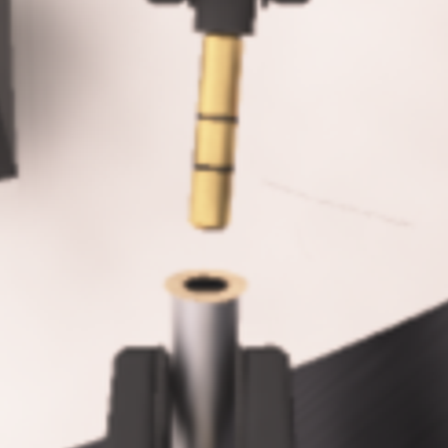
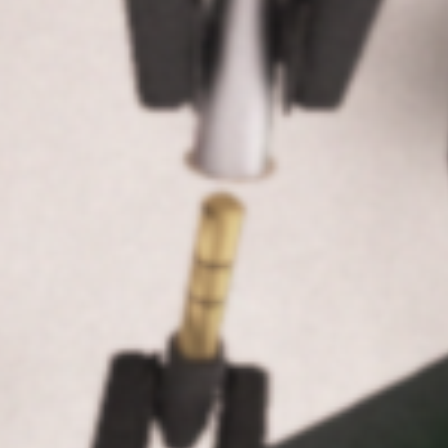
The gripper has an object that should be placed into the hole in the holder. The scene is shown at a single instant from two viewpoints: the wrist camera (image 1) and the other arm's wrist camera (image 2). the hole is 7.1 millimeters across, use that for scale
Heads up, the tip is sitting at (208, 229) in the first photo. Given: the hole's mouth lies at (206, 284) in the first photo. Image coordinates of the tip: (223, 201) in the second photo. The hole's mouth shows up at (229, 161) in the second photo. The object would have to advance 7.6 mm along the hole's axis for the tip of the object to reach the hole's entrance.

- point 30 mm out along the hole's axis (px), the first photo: (207, 91)
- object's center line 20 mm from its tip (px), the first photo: (218, 98)
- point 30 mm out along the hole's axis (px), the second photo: (211, 352)
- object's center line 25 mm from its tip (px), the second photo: (200, 325)
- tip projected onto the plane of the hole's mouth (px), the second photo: (228, 150)
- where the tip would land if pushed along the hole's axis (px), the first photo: (208, 275)
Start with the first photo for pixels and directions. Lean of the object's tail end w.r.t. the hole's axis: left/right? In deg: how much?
4° right
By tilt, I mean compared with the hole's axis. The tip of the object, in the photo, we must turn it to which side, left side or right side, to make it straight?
right
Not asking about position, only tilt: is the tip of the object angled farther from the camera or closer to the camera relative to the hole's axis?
closer
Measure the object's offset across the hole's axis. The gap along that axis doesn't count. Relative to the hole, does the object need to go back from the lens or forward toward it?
Forward toward the lens, 3.6 mm.
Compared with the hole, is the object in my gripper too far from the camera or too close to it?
It's too far from the camera.
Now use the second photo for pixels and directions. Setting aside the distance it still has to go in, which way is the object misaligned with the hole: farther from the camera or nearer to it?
Farther
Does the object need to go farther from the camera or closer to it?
Closer to the camera, by 3.6 mm.
